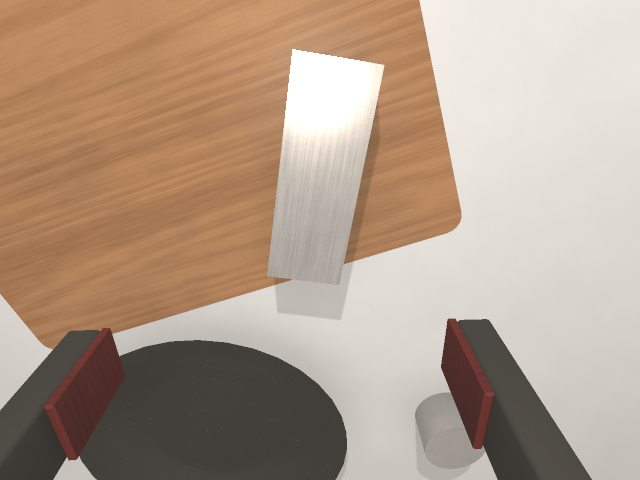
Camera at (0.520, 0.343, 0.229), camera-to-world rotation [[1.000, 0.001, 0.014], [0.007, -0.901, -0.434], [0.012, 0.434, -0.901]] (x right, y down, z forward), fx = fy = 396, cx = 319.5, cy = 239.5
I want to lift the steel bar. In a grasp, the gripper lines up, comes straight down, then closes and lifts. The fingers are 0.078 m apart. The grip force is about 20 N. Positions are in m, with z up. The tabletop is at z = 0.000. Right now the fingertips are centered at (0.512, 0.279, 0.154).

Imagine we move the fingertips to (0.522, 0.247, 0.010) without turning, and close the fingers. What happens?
It swings in the fingers, since they grip too far from its center of mass.

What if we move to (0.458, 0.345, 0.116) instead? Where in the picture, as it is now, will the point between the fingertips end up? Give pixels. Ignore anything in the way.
(67, 41)

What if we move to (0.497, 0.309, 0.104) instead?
(240, 167)
